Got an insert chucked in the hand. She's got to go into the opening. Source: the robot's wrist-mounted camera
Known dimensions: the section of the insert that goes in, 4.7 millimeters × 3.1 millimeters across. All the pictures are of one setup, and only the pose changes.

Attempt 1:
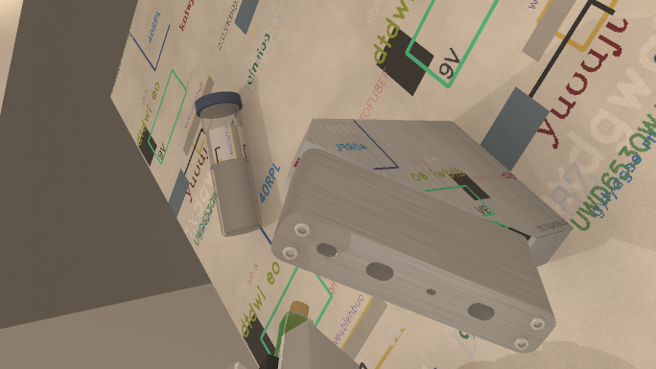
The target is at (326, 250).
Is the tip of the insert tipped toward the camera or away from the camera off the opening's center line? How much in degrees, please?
0°
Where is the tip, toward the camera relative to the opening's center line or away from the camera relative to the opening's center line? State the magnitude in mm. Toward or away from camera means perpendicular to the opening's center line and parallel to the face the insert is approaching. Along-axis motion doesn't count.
Away, 9.9 mm
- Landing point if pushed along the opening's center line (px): (305, 277)

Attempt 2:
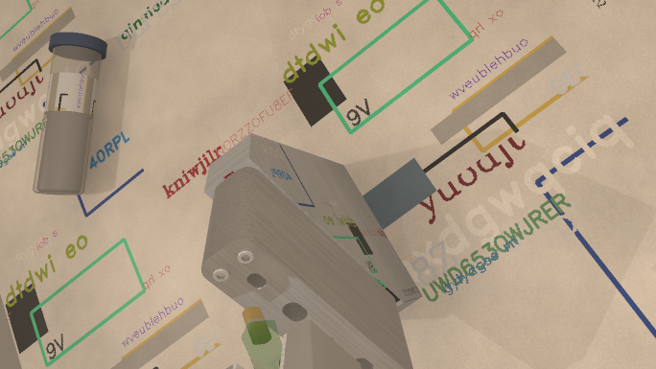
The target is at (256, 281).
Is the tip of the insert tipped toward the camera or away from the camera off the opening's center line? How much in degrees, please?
Toward, 6°
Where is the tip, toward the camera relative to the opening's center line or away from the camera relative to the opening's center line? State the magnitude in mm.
Away, 1.1 mm
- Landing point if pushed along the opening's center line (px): (252, 284)

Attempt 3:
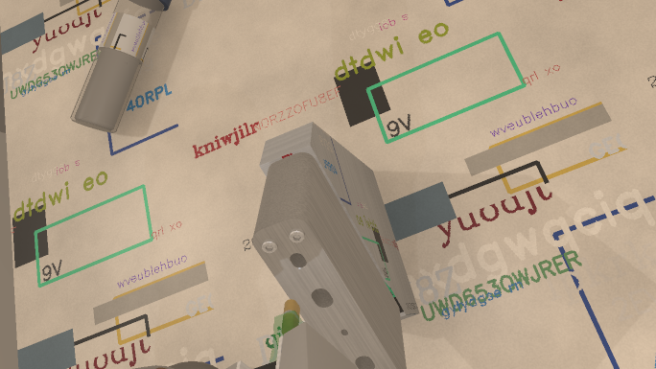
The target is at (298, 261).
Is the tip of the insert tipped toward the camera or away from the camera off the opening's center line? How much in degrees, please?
0°
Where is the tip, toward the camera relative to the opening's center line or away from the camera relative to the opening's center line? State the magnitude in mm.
Away, 0.2 mm
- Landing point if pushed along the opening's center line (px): (297, 261)

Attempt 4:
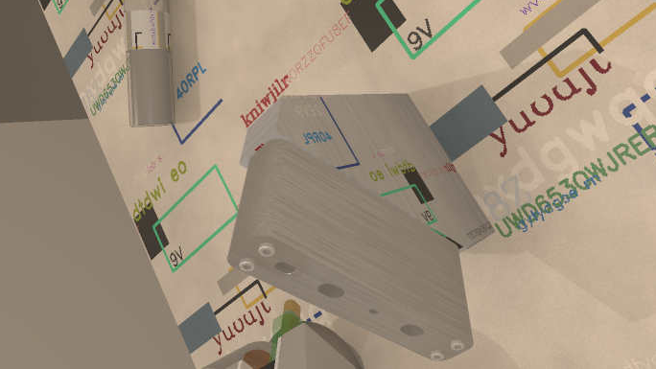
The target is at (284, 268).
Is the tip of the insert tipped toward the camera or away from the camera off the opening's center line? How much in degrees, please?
Away, 13°
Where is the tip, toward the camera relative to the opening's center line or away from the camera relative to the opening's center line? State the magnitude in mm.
Away, 4.7 mm
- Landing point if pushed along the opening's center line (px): (295, 279)

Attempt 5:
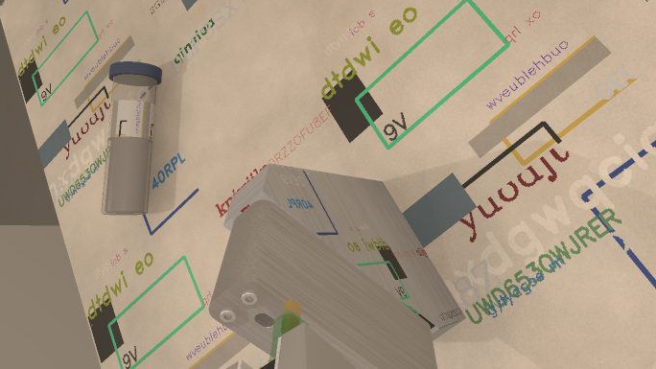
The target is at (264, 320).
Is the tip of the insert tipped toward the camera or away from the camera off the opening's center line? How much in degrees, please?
0°
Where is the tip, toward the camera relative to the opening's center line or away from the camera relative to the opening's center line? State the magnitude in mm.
Toward, 8.4 mm
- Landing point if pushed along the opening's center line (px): (293, 298)

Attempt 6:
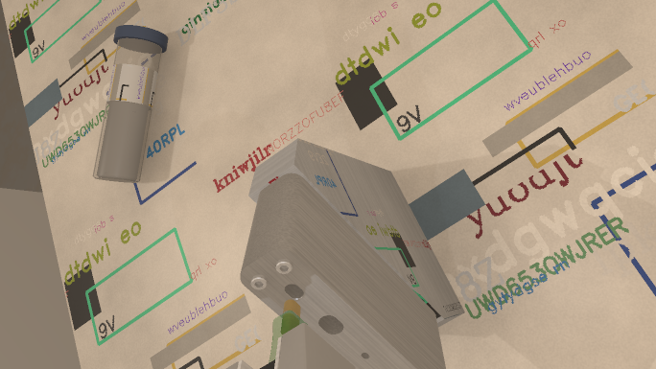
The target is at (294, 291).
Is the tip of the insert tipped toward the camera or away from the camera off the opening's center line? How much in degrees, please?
0°
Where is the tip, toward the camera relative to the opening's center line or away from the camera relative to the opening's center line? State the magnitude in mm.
0.0 mm
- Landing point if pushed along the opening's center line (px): (294, 291)

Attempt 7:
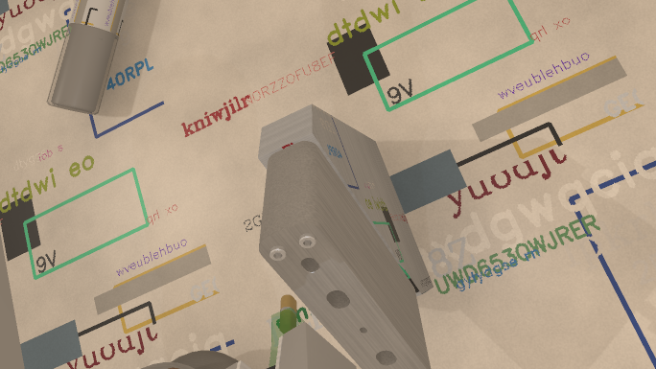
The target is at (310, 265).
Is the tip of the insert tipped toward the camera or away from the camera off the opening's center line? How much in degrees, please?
0°
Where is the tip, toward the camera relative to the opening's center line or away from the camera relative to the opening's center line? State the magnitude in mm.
Away, 5.6 mm
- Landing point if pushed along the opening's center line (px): (289, 281)

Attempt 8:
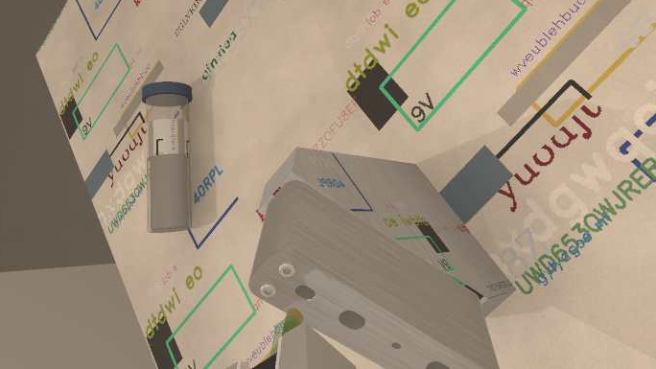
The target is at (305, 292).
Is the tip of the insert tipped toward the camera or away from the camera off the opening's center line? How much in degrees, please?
Away, 6°
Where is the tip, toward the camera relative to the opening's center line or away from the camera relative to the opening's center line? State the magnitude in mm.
Away, 3.0 mm
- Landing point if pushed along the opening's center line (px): (297, 301)
